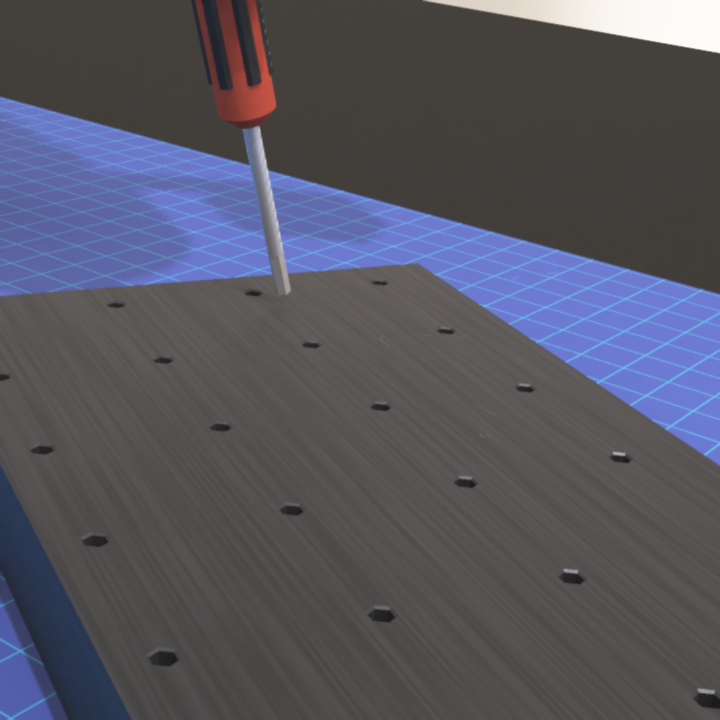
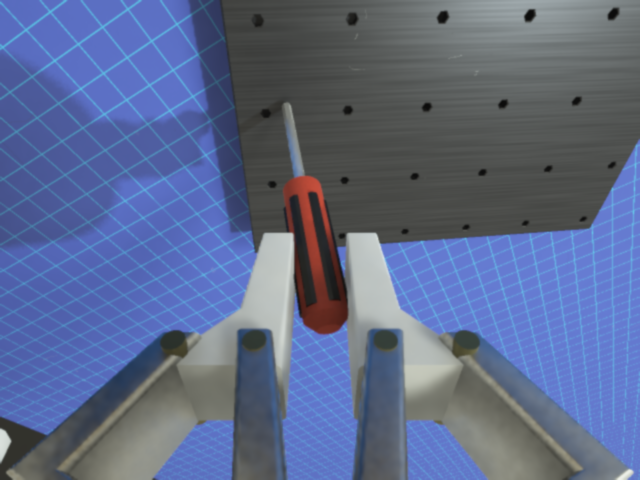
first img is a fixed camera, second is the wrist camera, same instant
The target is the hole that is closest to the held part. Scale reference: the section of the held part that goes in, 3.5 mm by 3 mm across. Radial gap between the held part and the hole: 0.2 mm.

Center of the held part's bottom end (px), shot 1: (283, 292)
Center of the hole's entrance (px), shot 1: (253, 292)
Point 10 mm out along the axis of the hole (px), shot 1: (255, 250)
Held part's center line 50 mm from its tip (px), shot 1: (241, 81)
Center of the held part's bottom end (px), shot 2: (286, 105)
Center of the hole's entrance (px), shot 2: (265, 114)
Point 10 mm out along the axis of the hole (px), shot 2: (265, 124)
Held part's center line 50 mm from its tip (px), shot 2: (304, 204)
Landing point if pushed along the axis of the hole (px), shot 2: (285, 103)
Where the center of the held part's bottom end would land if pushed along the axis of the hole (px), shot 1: (282, 303)
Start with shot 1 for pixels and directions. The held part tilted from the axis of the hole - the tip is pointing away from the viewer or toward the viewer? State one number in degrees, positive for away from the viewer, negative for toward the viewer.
9
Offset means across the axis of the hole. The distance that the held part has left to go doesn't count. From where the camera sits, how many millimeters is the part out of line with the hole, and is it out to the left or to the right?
6.7 mm, to the right
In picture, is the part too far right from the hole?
Yes
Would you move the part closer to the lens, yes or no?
No
